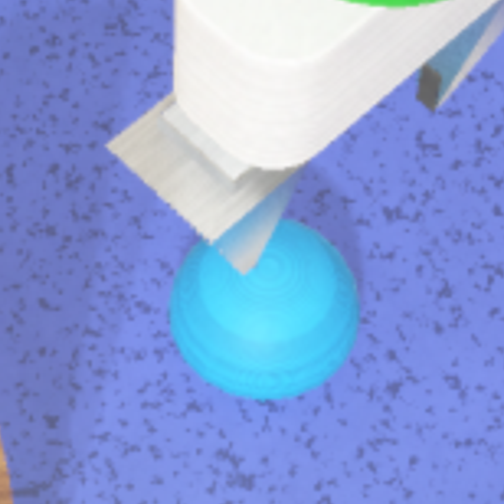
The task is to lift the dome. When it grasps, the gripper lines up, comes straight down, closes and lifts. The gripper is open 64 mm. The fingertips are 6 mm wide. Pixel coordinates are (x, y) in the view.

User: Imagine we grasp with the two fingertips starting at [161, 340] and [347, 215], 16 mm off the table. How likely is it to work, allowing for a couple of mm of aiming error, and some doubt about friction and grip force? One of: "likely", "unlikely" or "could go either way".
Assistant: could go either way
